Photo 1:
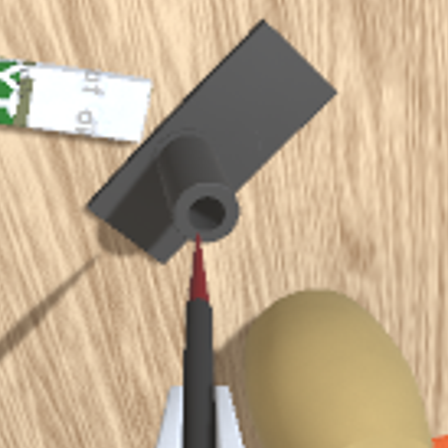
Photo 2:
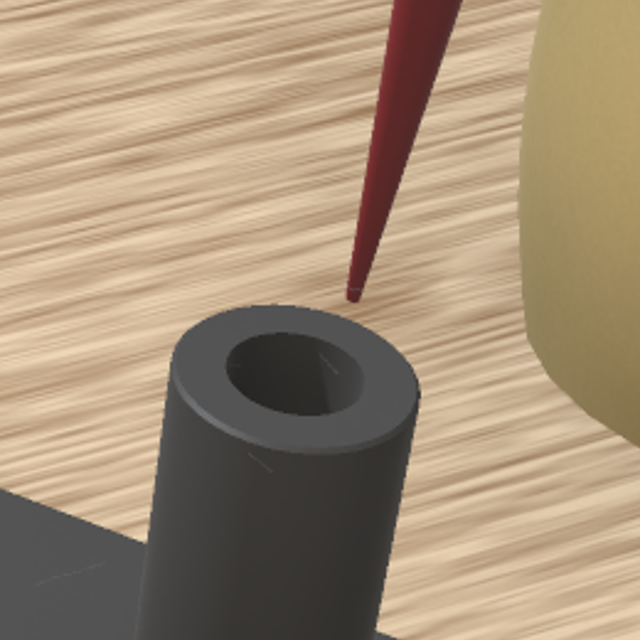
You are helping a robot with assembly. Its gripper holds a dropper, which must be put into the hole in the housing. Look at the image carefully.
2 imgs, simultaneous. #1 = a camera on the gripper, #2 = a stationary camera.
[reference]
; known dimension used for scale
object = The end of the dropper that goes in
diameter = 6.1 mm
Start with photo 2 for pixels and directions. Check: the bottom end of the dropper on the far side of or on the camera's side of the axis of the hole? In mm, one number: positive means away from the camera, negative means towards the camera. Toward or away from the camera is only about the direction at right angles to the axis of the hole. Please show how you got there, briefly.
Photo 2: tip at (352, 297), hole at (295, 373)
Photo 1: tip at (197, 235), hole at (206, 214)
Let g be the gap along the axis, d the offset away from photo 2's camera, and s the offset to the right in photo 2
s ≈ 3.6 mm
In photo 2 it looks 7.0 mm out along the axis: 0.81 g + 0.59 d - 0.01 s = 7.0
In photo 1 it looks -4.8 mm across the axis (right is positive): 0.67 d - 0.74 s = -4.8
Solving: g = 11.0 mm, d = -3.2 mm
So: -3.2
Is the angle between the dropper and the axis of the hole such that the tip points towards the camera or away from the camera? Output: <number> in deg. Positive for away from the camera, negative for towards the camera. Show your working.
Tip at (352, 297)
20 mm back along its center line: (398, 113)
If it were straight, that would be at (388, 91)
The difference has a component of 18.4 px towards the camera
At about 6.43 px/mm, that's 18.4 / 6.43 = 2.9 mm
Its back end leans asin(2.9 / 20) = 8° that way, so its tip points away from the camera
So: 8
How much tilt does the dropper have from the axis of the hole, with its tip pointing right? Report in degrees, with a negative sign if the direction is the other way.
-3
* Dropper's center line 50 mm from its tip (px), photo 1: (198, 324)
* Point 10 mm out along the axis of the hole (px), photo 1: (212, 228)
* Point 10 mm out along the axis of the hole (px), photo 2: (310, 278)
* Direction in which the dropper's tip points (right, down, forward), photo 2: [0.00, 0.75, 0.66]
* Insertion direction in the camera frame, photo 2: [0.00, 0.84, 0.54]
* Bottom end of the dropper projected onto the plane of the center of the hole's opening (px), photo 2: (334, 402)
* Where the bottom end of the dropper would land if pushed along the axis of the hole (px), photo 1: (192, 219)
